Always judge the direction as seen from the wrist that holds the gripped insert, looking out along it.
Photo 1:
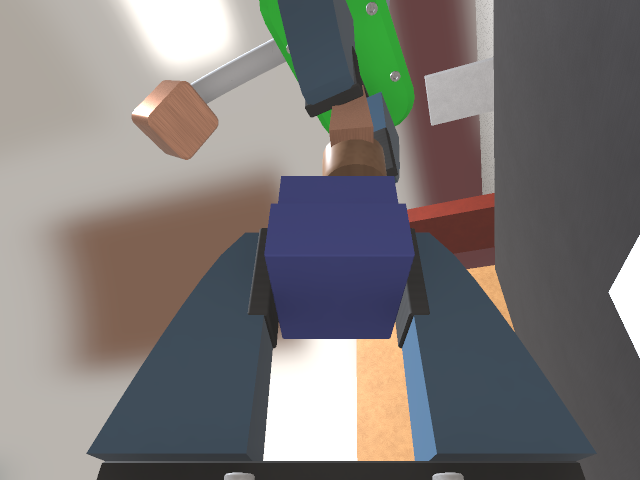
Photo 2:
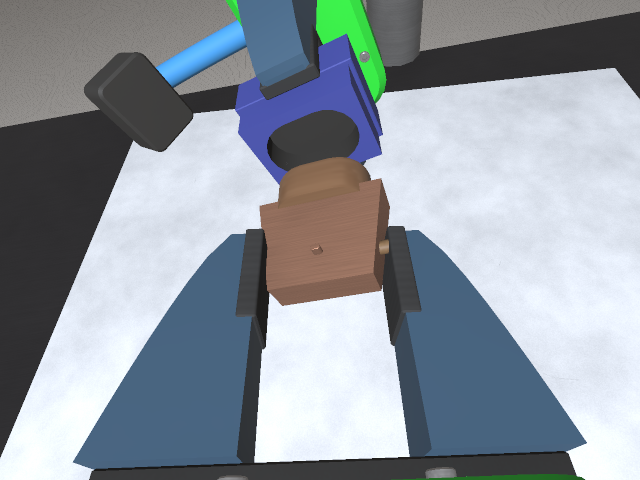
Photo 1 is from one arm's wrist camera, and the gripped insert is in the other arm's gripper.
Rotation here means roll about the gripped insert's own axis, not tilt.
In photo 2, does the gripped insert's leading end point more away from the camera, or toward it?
away

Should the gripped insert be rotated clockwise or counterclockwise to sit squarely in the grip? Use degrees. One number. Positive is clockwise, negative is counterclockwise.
+19
